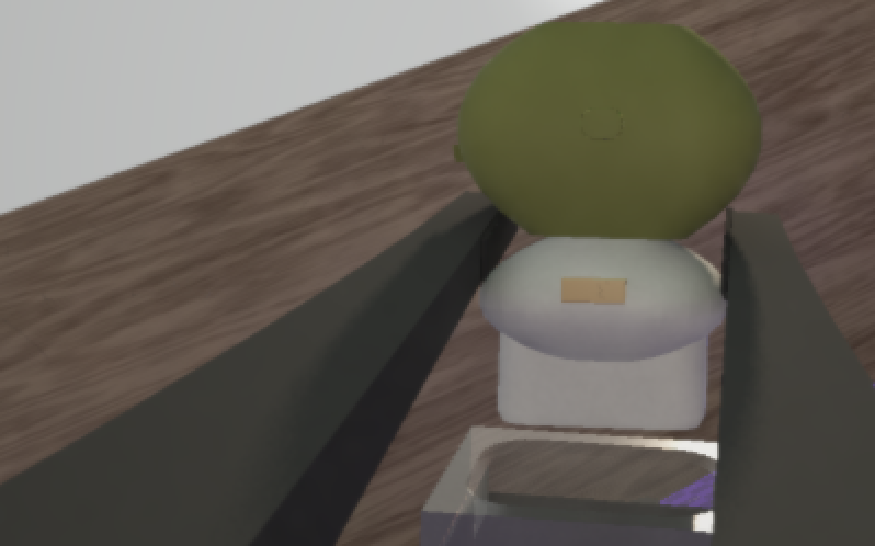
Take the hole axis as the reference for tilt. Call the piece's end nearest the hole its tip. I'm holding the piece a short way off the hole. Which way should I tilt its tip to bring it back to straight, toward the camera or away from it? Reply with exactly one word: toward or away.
away

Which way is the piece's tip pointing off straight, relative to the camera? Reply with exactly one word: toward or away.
toward

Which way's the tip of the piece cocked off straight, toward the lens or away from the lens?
Toward

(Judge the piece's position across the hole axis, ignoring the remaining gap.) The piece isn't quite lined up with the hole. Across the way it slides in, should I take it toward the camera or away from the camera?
toward

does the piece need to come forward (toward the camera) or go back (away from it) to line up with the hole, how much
forward, 3 mm

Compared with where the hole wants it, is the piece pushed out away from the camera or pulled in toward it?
Pushed out

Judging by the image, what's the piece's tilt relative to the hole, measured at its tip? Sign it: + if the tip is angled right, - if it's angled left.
2°
